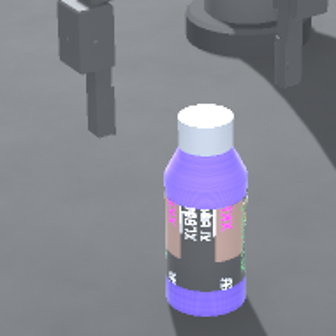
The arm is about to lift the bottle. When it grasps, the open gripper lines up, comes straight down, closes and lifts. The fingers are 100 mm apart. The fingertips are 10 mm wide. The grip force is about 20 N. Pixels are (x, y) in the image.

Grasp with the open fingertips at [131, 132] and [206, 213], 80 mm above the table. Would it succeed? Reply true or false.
false
